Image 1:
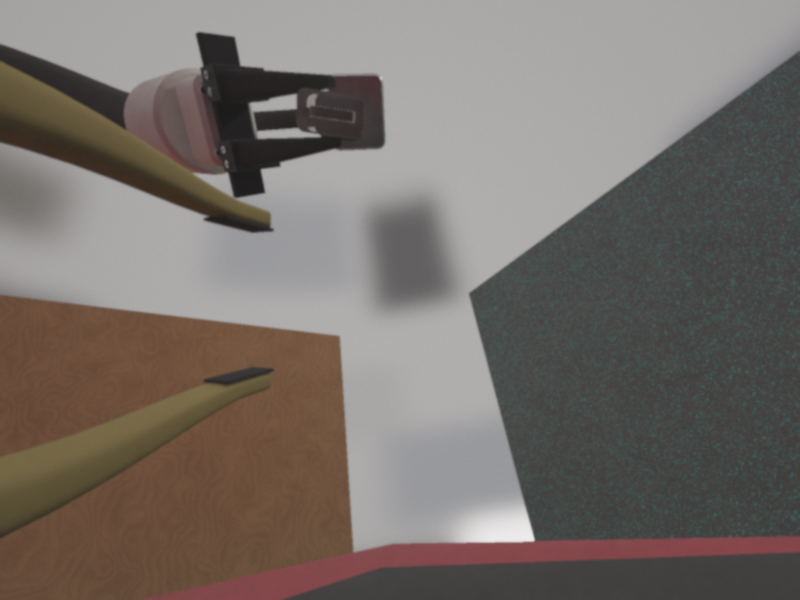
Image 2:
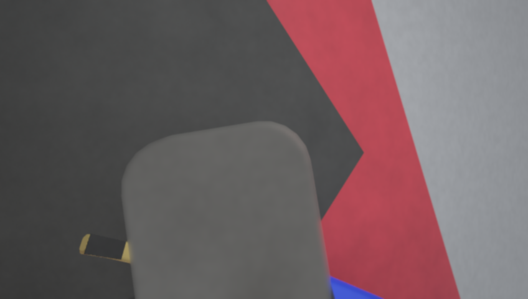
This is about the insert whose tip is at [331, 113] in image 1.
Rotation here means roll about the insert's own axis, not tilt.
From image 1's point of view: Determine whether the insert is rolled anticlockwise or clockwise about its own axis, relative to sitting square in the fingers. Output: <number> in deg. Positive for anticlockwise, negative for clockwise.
-10
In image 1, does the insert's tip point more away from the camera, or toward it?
Toward
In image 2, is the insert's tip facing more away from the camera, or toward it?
Away
